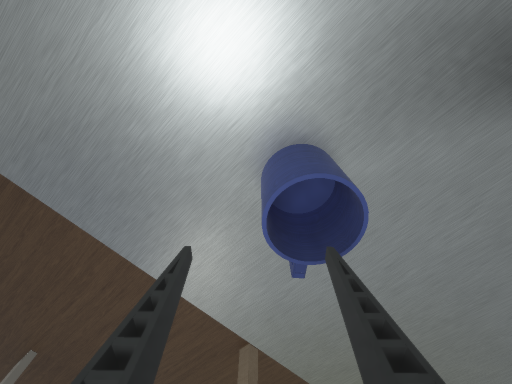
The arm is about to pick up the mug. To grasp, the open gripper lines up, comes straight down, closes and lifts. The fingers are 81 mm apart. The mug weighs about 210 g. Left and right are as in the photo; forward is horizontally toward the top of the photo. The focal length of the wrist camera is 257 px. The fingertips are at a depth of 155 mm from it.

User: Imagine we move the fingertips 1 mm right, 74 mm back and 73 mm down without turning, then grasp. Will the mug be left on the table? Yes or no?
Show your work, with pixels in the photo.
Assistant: Open fingertips: [218, 267] and [300, 267]
Their height above the table: 54 mm
Way in: a finger hits the mug at [303, 276].
Answer: Yes

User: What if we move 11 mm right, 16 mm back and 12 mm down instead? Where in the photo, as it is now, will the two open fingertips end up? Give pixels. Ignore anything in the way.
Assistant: [214, 260] and [334, 261]

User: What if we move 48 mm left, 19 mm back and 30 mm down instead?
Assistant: [140, 246] and [248, 247]

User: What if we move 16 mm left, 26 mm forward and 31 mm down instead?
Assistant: [175, 192] and [295, 192]

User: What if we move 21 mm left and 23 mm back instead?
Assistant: [162, 280] and [288, 281]

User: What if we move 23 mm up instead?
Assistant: [181, 279] and [336, 280]

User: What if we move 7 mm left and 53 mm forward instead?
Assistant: [168, 169] and [324, 170]

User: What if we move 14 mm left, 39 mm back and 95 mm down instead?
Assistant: [204, 224] and [284, 224]
